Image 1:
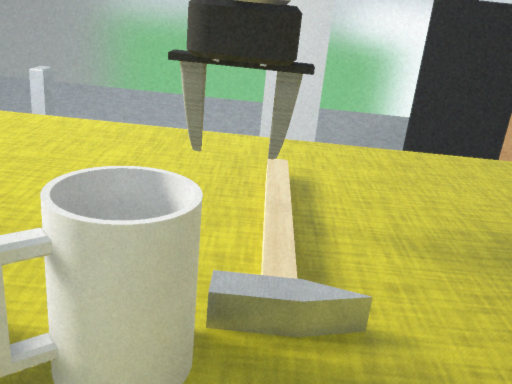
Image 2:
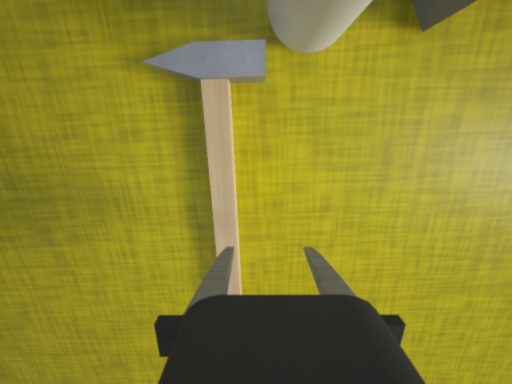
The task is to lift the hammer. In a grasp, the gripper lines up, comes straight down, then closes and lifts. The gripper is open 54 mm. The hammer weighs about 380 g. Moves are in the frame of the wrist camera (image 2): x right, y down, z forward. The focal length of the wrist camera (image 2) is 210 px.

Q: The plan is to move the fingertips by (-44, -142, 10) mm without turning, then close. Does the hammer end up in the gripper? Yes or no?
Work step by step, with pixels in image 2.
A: Open fingertips: (183, 75) and (247, 75)
Their height above the table: 5 mm
Way in: a finger hits the hammer at (247, 67).
Answer: No
